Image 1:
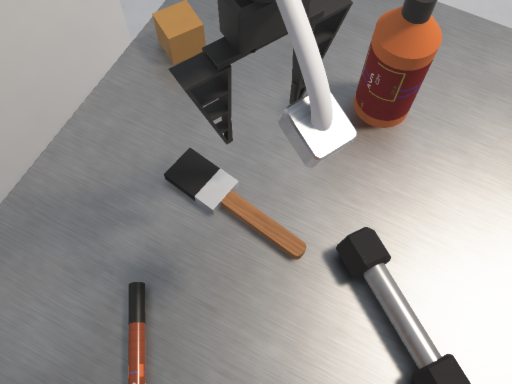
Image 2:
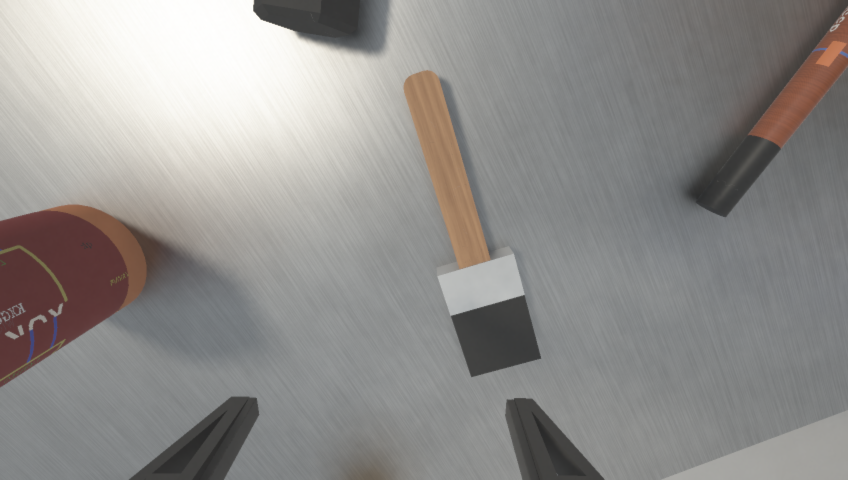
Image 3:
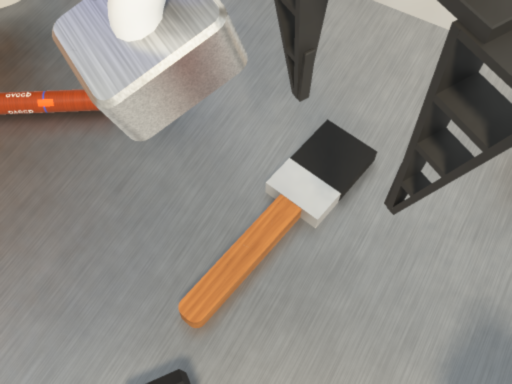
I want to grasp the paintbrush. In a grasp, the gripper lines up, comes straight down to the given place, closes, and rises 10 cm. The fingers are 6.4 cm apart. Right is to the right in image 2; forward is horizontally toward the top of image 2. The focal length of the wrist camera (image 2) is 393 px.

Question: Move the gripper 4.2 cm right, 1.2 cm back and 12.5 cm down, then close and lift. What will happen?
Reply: It's held firmly, and lifts cleanly.
